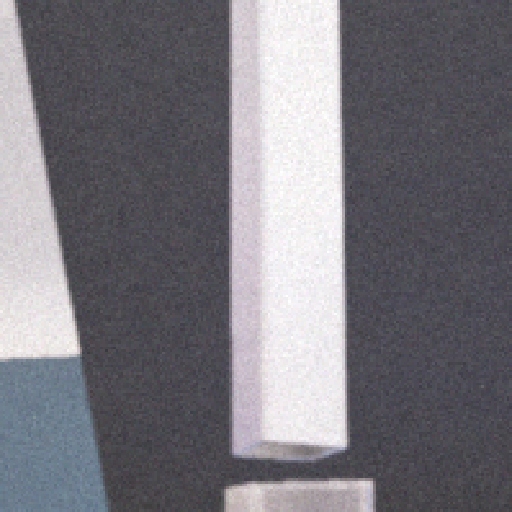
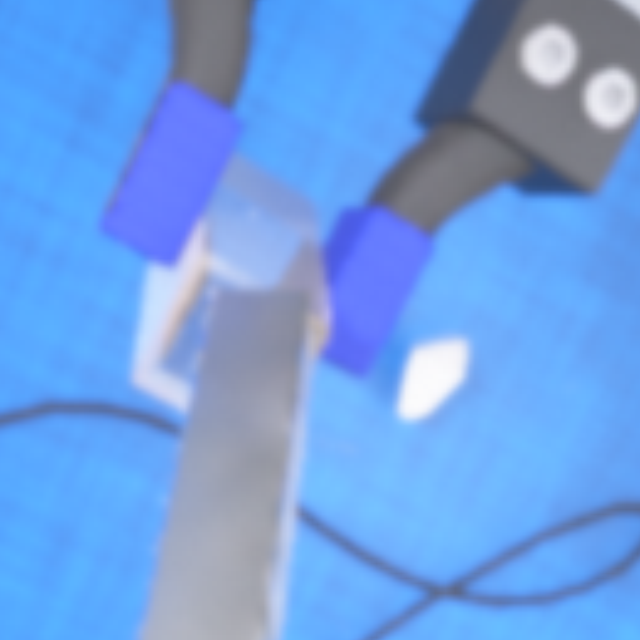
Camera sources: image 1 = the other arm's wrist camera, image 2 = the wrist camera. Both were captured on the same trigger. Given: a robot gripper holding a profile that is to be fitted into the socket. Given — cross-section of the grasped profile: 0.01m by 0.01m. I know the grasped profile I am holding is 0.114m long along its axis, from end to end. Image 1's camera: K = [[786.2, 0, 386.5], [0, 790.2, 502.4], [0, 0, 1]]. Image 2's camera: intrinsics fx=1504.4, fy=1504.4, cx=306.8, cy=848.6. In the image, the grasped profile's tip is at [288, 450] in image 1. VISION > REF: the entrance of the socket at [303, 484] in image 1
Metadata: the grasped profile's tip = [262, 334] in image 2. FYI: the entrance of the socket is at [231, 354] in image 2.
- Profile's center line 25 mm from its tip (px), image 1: [286, 237]
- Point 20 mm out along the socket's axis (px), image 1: [297, 313]
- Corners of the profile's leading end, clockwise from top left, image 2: [210, 287], [310, 289], [311, 380], [215, 377]
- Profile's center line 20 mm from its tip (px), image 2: [243, 449]
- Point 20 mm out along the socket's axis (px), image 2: [228, 436]
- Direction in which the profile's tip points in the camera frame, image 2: [0.07, -0.75, 0.65]
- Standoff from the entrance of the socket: 4.1 mm
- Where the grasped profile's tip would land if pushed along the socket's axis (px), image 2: [261, 319]
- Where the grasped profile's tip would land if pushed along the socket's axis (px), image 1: [290, 487]

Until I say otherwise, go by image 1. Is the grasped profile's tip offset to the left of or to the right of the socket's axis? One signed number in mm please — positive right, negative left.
-1.5

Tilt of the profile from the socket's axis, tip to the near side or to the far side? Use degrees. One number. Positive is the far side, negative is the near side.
-11

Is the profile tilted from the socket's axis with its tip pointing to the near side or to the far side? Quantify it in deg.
Near side, 11°

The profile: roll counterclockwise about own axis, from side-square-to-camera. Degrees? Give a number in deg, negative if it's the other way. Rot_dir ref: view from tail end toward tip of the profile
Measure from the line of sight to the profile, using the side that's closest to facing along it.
24

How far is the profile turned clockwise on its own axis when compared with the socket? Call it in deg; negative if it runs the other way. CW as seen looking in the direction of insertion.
-31

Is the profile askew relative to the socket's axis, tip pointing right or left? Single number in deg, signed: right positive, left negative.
-1

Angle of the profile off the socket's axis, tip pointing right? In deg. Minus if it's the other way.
-1

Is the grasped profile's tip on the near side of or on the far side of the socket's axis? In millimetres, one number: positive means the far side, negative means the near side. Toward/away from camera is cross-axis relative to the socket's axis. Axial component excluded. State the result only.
-4.6

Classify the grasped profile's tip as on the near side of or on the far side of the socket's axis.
Near side
